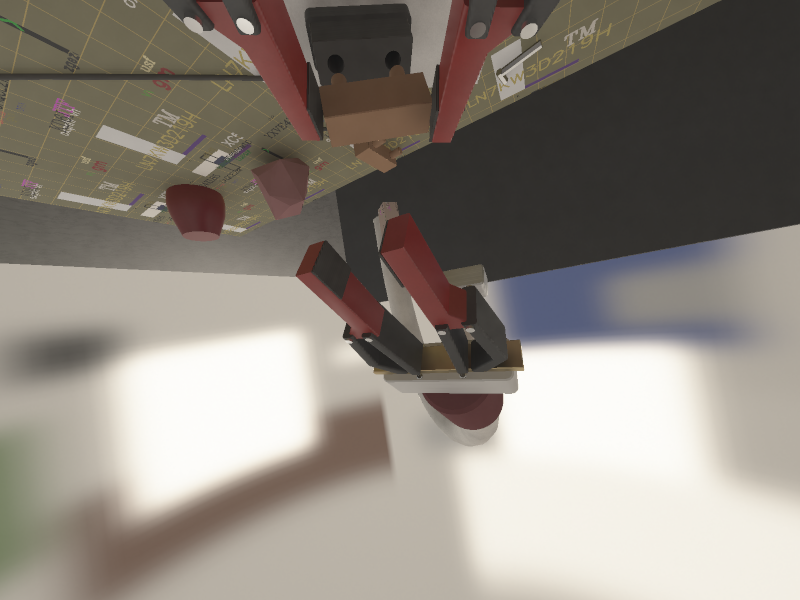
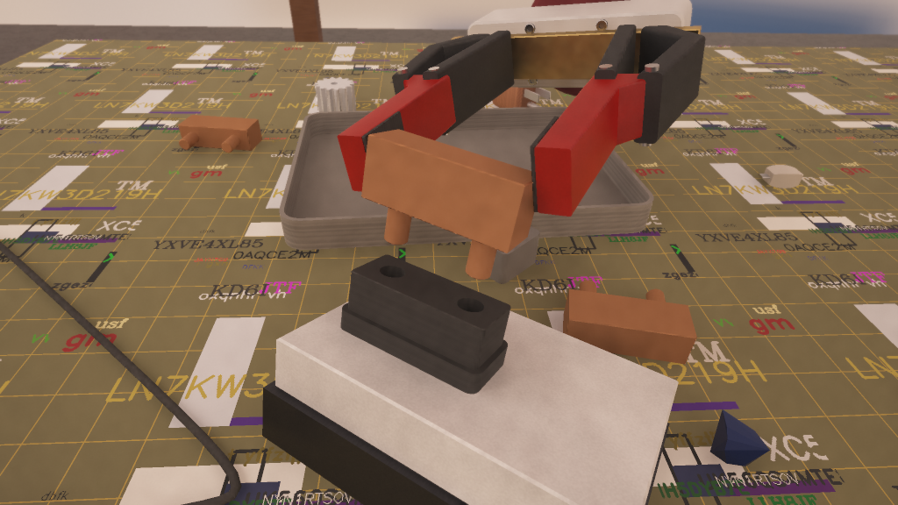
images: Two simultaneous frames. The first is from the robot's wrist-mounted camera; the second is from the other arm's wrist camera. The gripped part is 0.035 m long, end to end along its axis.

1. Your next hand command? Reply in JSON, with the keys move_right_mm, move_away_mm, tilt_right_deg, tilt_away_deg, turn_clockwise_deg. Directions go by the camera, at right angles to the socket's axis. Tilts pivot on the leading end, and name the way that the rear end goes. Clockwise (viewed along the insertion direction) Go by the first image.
{"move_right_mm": -0.1, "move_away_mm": 0.0, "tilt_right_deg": -2, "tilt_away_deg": -1, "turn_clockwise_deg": 2}
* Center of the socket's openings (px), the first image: (364, 62)
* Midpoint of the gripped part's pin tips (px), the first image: (367, 76)
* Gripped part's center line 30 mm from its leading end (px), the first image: (378, 118)
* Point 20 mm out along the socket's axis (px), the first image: (369, 87)
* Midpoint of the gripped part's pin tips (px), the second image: (435, 256)
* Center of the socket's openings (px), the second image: (430, 287)
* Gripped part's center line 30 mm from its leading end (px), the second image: (451, 170)
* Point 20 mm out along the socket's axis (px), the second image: (438, 233)
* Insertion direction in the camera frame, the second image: [-0.16, 0.90, 0.40]
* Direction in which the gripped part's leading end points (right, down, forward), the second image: [-0.18, 0.89, 0.42]
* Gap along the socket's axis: 11.7 mm
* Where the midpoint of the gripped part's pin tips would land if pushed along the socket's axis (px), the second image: (430, 287)
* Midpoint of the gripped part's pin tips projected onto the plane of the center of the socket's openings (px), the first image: (364, 62)
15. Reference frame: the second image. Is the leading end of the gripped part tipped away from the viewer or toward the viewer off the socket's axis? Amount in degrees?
Away, 2°
